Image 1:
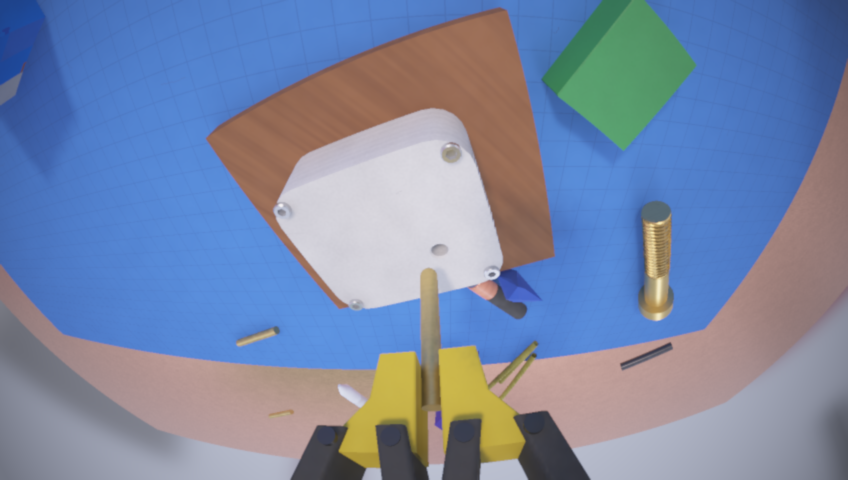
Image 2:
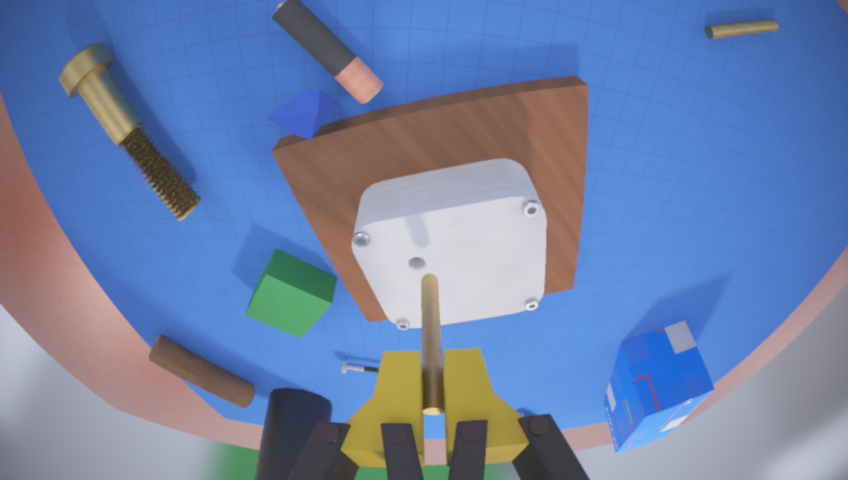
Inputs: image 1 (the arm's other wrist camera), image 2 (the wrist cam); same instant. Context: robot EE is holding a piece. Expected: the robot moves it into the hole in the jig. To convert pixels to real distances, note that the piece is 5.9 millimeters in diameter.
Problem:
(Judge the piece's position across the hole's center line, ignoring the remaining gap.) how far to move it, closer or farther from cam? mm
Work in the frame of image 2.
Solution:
farther, 1.5 mm
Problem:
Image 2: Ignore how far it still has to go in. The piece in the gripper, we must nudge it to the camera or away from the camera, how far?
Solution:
Away from the camera, 1.5 mm.
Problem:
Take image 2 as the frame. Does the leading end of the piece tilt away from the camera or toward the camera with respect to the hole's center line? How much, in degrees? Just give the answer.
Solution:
0 degrees
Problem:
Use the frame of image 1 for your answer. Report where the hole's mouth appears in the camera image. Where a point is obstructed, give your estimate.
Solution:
x=439, y=251
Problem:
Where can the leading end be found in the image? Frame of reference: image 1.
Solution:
x=428, y=270
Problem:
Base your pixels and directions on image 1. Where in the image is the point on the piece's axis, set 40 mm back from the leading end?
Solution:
x=432, y=379
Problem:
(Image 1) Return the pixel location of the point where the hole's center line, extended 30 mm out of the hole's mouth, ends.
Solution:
x=444, y=323
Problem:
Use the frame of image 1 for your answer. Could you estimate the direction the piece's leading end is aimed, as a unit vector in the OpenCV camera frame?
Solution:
[-0.02, -0.68, 0.73]
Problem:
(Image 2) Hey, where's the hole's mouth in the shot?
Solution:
x=416, y=264
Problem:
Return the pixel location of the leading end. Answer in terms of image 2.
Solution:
x=429, y=275
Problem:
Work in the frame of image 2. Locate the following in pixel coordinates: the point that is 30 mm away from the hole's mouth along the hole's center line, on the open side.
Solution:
x=416, y=335
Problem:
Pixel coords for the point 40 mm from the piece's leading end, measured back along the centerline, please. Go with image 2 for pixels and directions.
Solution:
x=432, y=383
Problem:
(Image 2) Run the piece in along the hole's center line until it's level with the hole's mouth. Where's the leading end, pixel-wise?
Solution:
x=428, y=261
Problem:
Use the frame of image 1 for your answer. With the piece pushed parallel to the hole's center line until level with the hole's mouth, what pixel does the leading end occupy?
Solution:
x=428, y=255
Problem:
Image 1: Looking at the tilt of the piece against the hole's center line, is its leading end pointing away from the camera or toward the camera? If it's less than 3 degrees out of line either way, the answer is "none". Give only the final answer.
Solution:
none
